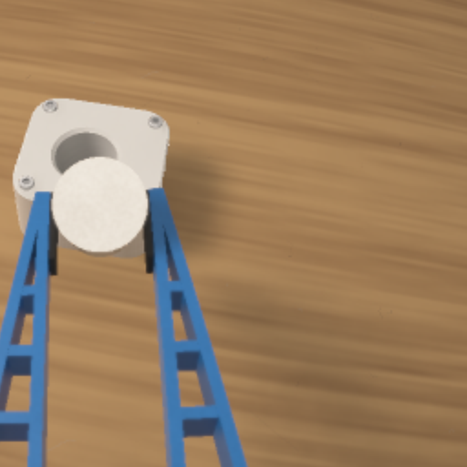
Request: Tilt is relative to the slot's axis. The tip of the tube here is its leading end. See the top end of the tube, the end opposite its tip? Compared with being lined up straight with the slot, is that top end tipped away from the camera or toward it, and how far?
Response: Toward the camera, 28 degrees.
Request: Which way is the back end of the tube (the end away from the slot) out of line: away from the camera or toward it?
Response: Toward it
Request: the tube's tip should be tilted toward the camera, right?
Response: yes
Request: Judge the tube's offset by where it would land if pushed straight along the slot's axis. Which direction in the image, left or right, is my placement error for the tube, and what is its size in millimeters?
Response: Right, 4 mm
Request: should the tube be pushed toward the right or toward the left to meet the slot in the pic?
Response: toward the left
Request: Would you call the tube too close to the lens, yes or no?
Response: Yes
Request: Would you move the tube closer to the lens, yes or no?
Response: No
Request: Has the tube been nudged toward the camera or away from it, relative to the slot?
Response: Toward it
